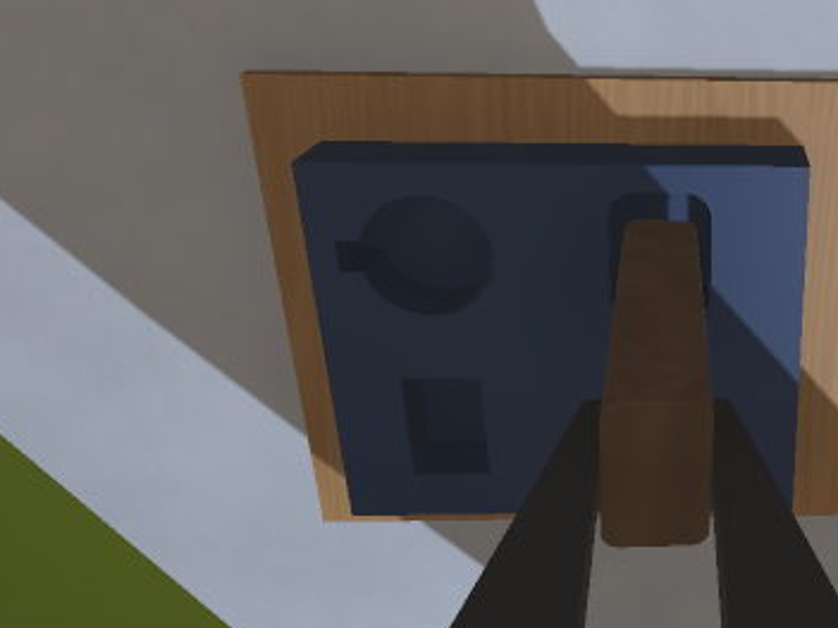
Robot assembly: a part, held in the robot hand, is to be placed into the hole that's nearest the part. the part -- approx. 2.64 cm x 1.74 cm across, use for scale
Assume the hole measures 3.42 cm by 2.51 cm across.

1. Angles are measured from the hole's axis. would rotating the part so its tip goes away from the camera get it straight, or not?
no

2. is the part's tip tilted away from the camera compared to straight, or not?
yes

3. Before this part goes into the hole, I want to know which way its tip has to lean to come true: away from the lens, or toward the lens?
Toward the lens

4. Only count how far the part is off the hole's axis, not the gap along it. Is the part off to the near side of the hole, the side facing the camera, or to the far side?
far

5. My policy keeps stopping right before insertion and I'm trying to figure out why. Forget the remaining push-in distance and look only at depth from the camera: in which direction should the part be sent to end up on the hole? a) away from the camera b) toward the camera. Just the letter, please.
b

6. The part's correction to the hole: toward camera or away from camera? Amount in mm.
Toward camera, 2.4 mm.

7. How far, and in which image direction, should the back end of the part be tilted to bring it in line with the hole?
2° to the left

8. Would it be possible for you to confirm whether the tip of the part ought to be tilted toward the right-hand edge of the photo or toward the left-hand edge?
It ought to be tilted toward the right-hand edge.
